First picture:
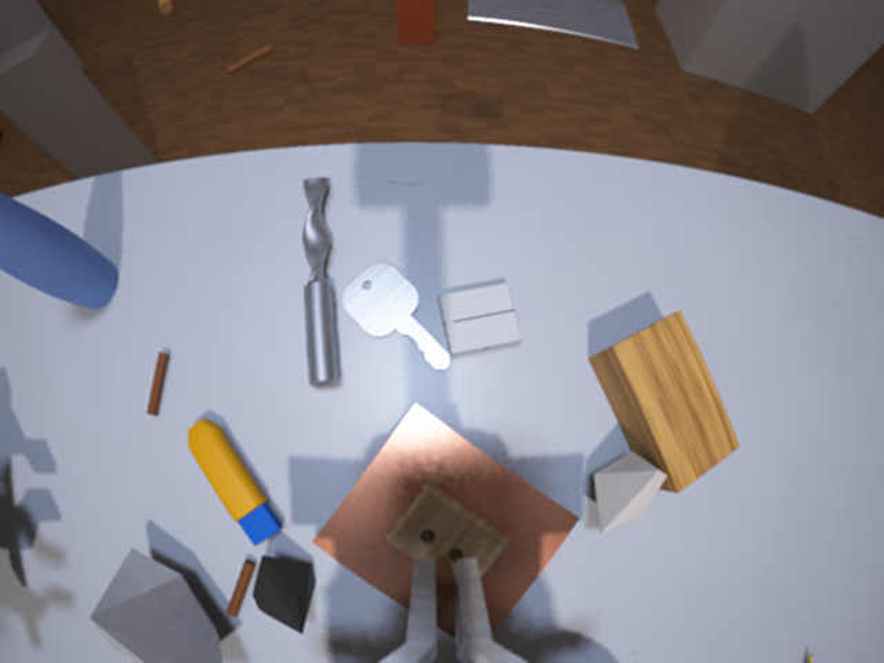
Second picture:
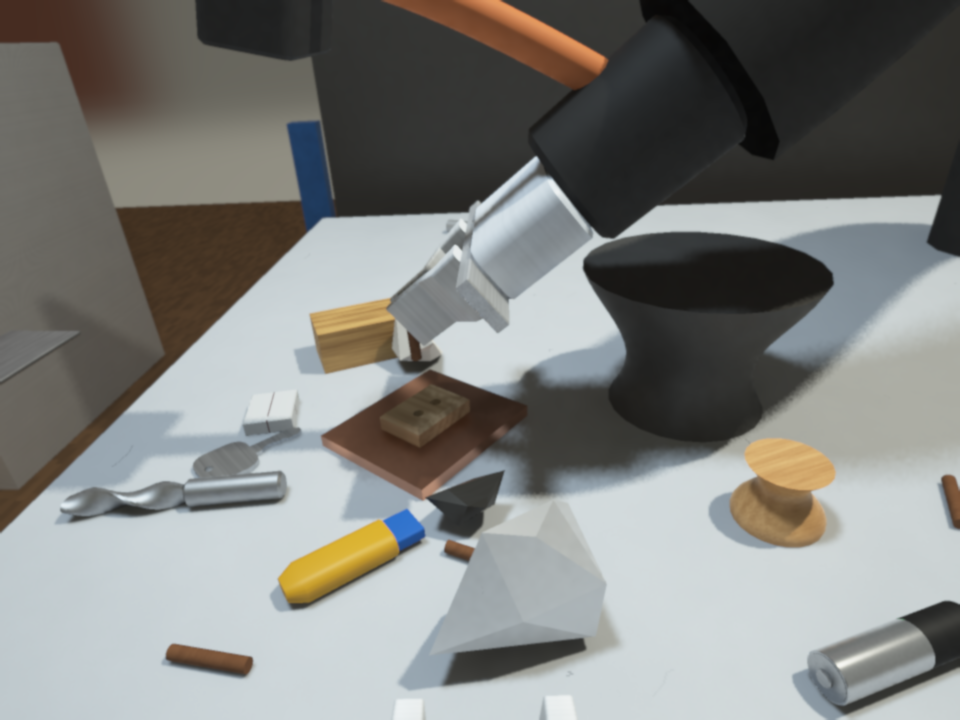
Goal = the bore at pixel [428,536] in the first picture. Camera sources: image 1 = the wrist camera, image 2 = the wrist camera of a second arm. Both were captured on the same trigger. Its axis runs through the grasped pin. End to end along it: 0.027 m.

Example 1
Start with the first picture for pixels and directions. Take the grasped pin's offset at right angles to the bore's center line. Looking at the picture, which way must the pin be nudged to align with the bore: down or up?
Up
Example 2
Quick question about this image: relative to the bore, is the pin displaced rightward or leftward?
It's displaced rightward.
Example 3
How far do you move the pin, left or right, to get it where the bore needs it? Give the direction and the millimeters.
4.1 mm left
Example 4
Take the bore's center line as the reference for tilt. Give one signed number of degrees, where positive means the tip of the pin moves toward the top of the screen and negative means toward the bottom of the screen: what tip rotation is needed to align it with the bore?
2
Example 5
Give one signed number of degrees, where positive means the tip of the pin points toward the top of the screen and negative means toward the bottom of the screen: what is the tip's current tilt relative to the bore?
-2
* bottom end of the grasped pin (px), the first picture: [442, 562]
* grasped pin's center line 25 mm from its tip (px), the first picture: [446, 589]
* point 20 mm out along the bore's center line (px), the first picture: [428, 552]
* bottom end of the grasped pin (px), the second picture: [416, 358]
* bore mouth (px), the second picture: [418, 413]
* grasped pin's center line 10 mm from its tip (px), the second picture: [413, 338]
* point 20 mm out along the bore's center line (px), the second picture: [414, 376]
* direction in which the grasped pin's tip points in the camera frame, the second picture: [0.09, 0.88, 0.47]
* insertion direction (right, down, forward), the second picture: [0.05, 0.88, 0.47]
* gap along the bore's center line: 27.3 mm
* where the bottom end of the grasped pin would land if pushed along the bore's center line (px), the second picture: [422, 408]
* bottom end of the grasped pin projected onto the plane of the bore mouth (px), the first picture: [440, 539]
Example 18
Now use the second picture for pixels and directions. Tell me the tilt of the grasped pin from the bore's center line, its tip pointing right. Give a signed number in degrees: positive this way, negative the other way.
2
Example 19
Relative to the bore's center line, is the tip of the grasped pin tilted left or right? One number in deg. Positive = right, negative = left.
2
